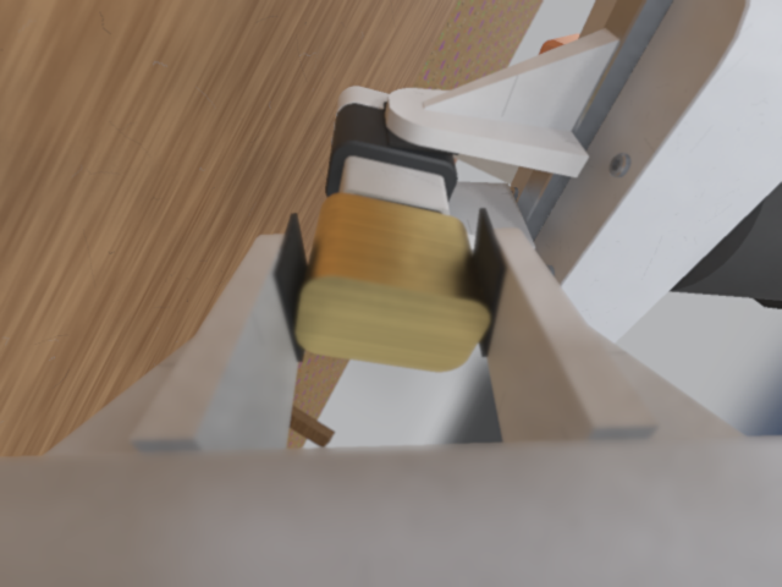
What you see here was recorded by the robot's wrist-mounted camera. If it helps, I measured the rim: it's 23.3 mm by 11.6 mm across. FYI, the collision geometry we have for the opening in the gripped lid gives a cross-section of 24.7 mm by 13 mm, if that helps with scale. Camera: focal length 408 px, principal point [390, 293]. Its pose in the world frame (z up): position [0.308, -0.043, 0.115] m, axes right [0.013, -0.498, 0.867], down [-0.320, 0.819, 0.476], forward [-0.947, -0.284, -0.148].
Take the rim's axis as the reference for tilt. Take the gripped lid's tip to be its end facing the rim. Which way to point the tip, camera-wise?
Toward the camera.

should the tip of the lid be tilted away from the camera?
no

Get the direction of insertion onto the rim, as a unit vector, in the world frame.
[-0.39, -0.79, -0.47]

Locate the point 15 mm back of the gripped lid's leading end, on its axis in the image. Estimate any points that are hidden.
[390, 290]

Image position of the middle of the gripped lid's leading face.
[389, 241]

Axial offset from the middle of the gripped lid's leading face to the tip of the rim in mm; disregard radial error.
6.8 mm

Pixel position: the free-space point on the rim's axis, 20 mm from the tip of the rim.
[394, 289]

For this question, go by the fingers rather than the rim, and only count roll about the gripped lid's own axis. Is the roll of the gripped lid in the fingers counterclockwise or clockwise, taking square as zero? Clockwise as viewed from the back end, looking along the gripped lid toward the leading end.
Clockwise

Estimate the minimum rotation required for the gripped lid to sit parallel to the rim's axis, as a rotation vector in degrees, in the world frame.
[0, -3, 5]

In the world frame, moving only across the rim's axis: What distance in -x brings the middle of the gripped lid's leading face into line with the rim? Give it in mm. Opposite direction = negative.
0.1

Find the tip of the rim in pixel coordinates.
[392, 221]

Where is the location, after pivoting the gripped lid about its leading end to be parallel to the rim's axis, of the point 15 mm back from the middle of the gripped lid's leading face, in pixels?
[391, 297]

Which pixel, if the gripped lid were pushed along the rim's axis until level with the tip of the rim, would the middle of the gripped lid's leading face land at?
[389, 220]

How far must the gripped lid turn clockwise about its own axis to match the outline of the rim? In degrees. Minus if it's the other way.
0
